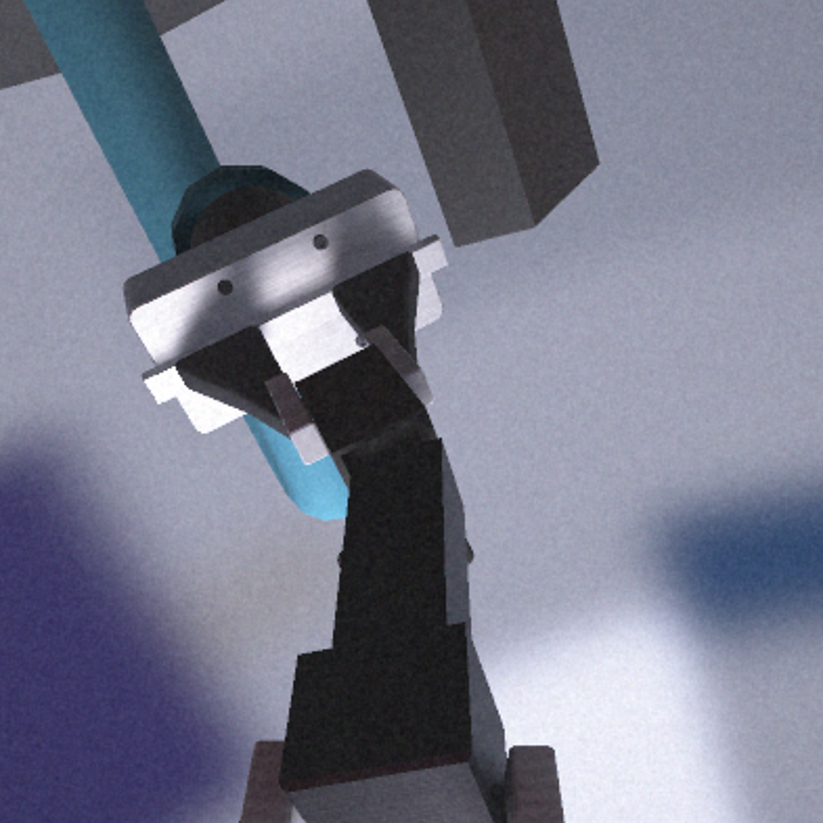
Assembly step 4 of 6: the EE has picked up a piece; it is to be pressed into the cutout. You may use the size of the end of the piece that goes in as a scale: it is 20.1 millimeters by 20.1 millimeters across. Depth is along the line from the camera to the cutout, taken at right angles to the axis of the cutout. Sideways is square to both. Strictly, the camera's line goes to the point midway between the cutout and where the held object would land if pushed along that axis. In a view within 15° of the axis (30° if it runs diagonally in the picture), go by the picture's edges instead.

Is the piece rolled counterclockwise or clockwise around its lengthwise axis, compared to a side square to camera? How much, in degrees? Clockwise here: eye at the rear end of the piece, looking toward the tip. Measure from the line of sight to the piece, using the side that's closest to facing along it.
counterclockwise, 17 deg
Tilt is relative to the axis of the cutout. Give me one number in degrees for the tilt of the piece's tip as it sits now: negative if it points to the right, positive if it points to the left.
-20°
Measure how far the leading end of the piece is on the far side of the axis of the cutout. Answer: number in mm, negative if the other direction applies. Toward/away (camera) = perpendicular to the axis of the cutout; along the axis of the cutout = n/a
-5
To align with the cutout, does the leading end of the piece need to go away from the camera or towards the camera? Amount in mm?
away, 5 mm
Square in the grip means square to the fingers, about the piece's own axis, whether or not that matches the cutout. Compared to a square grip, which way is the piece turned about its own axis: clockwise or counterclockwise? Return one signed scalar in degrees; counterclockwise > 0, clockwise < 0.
18
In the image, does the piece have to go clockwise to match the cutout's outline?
No.
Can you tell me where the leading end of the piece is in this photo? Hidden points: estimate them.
(409, 483)
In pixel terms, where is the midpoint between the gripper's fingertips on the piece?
(404, 762)
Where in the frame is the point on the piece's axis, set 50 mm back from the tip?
(406, 656)
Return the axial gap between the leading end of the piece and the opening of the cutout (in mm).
14 mm
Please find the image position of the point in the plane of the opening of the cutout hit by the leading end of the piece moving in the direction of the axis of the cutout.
(390, 454)
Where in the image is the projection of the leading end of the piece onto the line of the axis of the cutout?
(415, 498)
